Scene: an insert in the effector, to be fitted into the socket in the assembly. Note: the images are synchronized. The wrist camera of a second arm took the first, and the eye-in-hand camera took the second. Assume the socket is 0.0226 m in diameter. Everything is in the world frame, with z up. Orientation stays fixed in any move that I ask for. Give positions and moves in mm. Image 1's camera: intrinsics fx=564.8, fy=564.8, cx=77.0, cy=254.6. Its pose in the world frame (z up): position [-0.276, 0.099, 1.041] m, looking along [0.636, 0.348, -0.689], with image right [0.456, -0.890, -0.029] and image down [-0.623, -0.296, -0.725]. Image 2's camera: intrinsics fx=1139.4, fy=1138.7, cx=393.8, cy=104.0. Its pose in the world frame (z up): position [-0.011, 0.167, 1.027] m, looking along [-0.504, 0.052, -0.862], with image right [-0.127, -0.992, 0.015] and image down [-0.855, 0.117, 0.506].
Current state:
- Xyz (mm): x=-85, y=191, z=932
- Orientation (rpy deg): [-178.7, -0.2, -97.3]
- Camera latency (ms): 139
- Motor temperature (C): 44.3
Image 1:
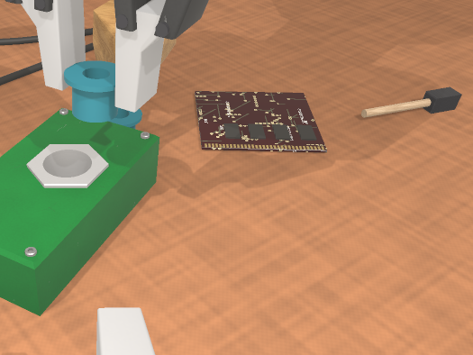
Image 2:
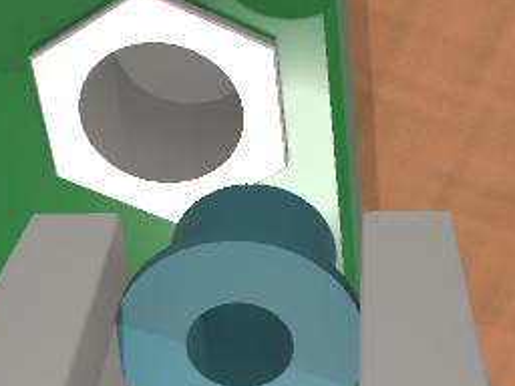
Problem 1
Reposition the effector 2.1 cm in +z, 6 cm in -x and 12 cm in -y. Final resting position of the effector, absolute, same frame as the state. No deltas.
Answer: x=-145, y=71, z=953
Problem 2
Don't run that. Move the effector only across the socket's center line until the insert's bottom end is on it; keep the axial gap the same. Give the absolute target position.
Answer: x=-83, y=206, z=932
